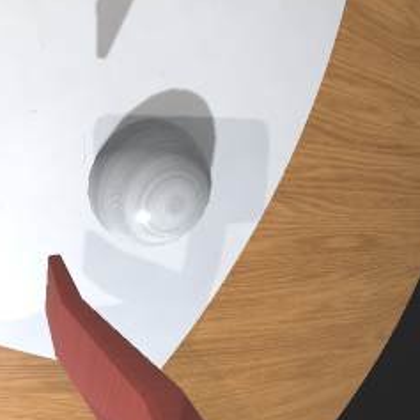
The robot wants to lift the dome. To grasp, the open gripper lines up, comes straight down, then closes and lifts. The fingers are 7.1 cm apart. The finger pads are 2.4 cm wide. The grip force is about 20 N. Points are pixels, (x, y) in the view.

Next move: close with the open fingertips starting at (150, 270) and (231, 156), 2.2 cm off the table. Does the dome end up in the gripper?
No.
